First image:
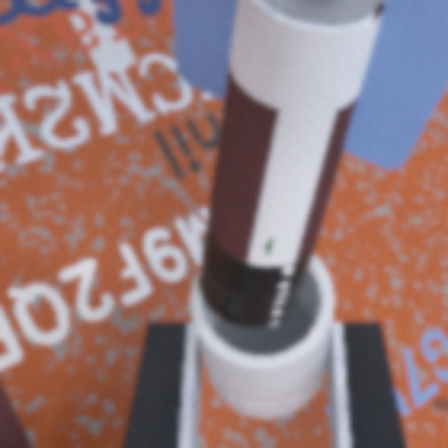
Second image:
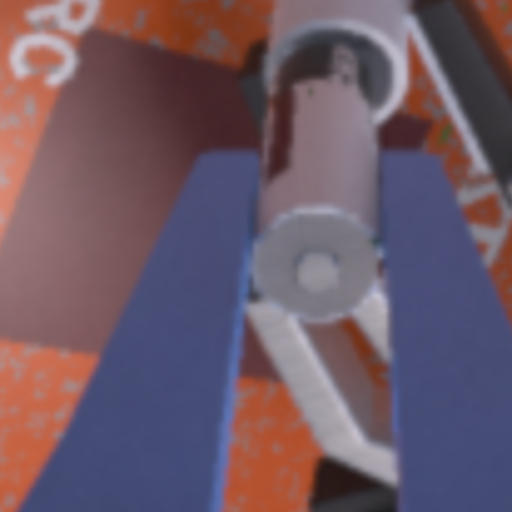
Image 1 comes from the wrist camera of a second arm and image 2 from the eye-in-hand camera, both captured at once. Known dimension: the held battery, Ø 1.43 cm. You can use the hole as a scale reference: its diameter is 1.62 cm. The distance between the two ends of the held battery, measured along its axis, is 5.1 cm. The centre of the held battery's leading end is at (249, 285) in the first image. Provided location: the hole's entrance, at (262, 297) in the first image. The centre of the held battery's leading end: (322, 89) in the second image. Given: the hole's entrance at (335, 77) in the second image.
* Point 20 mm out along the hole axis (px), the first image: (257, 234)
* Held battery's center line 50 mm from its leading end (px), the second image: (316, 266)
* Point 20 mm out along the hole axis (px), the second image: (327, 169)
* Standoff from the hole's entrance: 2.8 mm
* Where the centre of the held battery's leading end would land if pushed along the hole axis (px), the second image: (323, 77)
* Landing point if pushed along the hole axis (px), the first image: (250, 293)

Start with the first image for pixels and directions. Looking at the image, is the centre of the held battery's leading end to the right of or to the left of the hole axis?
Left

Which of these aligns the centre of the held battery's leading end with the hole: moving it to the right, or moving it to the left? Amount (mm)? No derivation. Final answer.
Right, 1.6 mm

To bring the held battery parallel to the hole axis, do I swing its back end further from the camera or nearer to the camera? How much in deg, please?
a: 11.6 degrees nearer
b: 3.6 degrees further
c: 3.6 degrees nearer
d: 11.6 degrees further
a

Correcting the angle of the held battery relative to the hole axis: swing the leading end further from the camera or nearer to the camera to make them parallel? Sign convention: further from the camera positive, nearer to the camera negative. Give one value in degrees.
11.6

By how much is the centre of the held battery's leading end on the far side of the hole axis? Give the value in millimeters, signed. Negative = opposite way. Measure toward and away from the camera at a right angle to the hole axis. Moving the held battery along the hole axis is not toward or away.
0.8

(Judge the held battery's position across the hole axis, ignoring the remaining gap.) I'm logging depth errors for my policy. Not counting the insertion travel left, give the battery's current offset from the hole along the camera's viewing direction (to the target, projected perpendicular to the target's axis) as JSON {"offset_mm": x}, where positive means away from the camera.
{"offset_mm": 0.8}
